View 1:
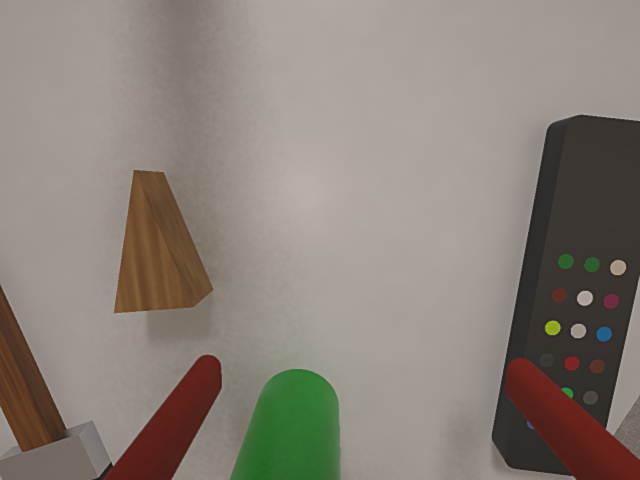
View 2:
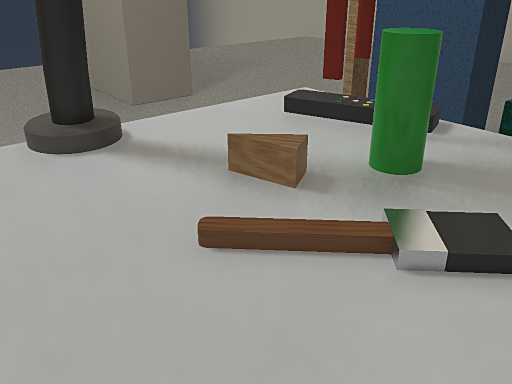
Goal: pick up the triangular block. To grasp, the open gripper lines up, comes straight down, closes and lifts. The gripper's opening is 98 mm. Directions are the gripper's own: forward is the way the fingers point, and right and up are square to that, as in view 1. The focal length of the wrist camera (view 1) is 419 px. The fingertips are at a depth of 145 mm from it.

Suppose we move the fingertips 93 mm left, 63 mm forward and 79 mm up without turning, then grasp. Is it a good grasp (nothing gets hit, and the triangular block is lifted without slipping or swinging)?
No.
